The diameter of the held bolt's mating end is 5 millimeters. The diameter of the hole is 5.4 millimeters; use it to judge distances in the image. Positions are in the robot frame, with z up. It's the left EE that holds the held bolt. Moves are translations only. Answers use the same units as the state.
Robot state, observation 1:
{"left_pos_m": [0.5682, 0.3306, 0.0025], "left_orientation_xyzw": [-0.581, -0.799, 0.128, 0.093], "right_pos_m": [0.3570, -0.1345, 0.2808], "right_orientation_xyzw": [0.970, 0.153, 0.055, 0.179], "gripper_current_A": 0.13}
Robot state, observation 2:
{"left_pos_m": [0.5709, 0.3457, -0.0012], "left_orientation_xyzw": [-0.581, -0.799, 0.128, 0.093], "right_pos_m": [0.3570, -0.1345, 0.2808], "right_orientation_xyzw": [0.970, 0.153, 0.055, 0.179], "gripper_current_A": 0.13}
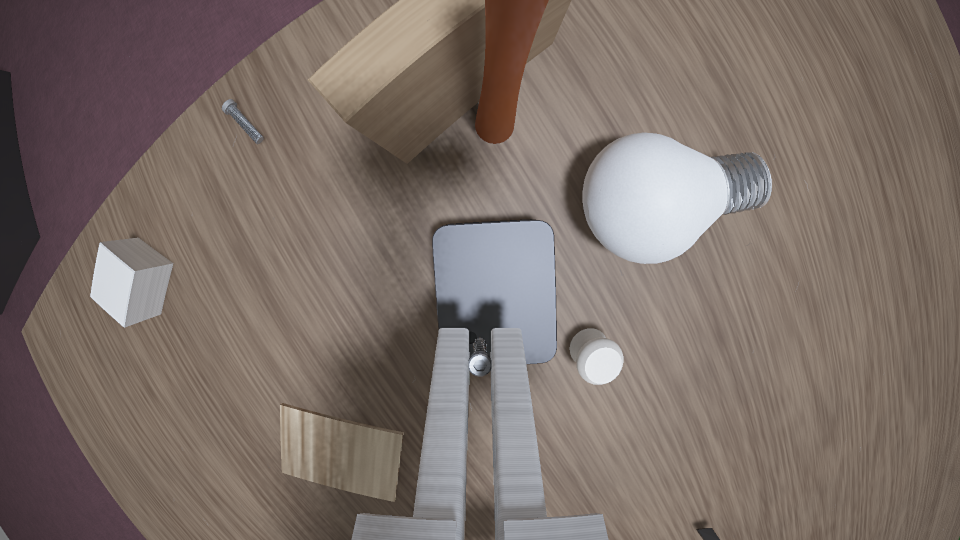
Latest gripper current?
0.13 A

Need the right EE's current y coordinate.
-0.1345 m
